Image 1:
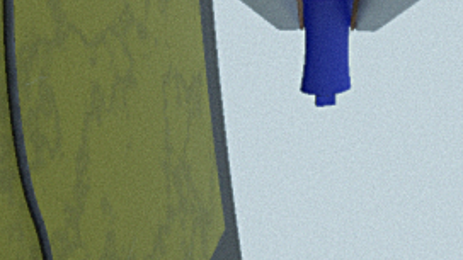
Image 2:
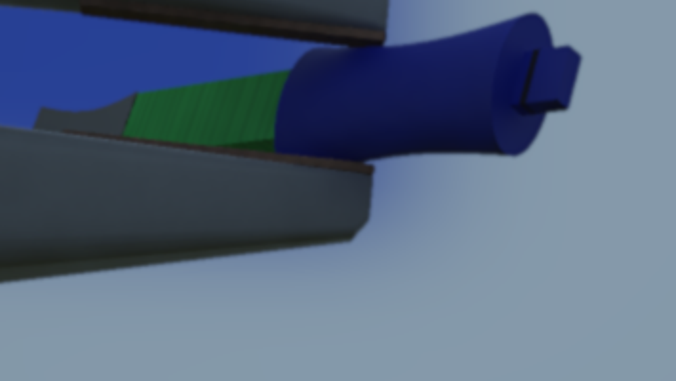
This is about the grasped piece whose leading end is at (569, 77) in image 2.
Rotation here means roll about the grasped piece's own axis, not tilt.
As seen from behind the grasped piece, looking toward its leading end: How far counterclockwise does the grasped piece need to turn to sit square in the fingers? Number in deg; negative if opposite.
-15
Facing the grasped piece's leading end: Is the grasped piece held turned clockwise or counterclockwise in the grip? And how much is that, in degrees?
15° clockwise
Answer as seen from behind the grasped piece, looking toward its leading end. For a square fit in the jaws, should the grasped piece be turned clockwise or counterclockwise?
Clockwise
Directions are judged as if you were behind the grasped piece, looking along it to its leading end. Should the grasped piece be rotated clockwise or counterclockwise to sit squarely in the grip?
Clockwise
